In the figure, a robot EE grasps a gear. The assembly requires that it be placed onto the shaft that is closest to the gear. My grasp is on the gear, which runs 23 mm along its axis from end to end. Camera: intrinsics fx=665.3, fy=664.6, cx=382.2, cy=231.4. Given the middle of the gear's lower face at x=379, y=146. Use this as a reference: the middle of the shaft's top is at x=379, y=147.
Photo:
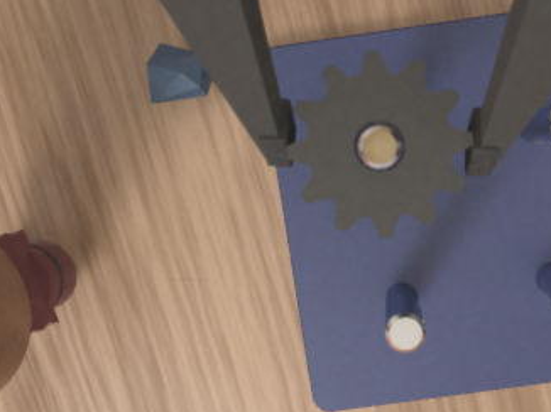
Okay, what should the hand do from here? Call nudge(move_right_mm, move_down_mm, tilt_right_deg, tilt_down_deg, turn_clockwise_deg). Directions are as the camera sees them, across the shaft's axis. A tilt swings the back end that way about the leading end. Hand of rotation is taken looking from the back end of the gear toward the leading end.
nudge(0.0, 0.0, -1, 0, 0)

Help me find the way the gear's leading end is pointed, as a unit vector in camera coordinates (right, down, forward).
[-0.01, -0.12, 0.99]

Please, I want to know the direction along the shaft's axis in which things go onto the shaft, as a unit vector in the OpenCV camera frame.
[0.00, -0.12, 0.99]

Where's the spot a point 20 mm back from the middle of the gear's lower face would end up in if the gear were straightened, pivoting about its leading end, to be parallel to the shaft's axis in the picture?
x=378, y=146

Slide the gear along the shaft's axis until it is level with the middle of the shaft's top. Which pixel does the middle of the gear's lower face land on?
x=379, y=147
